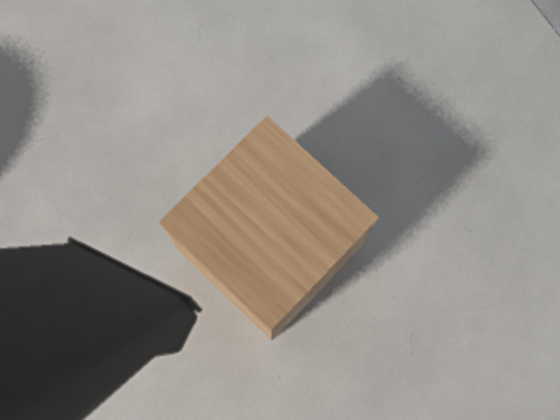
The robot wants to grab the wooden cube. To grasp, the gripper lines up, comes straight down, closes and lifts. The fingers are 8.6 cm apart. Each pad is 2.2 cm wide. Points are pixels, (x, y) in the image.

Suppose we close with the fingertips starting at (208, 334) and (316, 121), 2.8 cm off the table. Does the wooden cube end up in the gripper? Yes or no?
Yes
